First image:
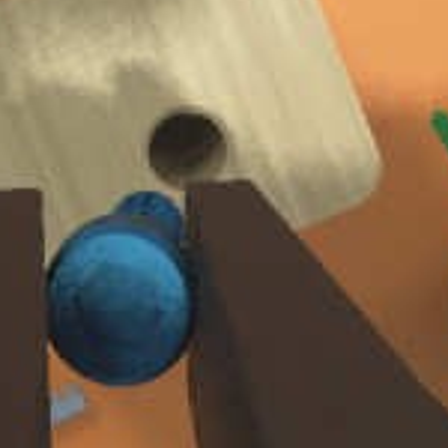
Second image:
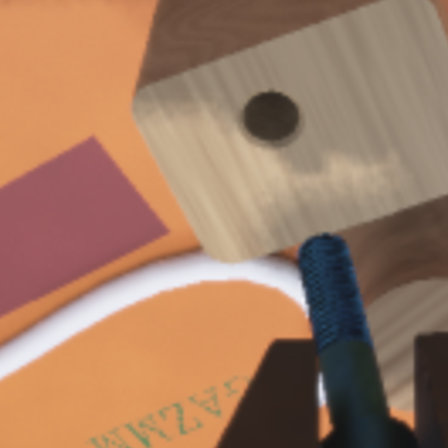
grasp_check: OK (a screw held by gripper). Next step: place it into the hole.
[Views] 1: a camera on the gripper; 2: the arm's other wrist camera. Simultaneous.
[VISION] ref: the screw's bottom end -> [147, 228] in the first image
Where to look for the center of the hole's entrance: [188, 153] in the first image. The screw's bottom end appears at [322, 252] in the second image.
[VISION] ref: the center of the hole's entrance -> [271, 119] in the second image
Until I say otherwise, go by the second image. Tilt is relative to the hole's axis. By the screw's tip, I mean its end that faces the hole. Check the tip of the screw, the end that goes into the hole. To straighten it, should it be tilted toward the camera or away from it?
Away from it
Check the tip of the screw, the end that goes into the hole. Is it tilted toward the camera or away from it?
Toward the camera
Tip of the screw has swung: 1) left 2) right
1
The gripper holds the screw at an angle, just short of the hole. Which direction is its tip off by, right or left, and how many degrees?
Left, 7 degrees
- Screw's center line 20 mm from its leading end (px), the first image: [130, 272]
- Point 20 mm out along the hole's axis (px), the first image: [211, 200]
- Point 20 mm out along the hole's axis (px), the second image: [268, 206]
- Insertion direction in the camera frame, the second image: [-0.03, -0.44, 0.90]
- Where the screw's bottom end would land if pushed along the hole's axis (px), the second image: [316, 118]
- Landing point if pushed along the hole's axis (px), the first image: [125, 154]
